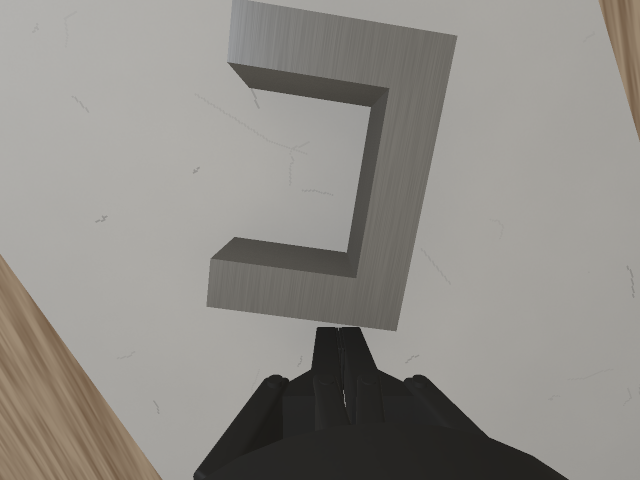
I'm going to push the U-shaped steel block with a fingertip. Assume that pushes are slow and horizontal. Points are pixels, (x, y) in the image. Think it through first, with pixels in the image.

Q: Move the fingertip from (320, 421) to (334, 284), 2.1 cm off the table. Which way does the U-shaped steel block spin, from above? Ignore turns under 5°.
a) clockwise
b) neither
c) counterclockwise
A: Center of mass: (342, 182)
The line of the push goes through the center of mass.
That leaves almost no lever to turn it.
Answer: b
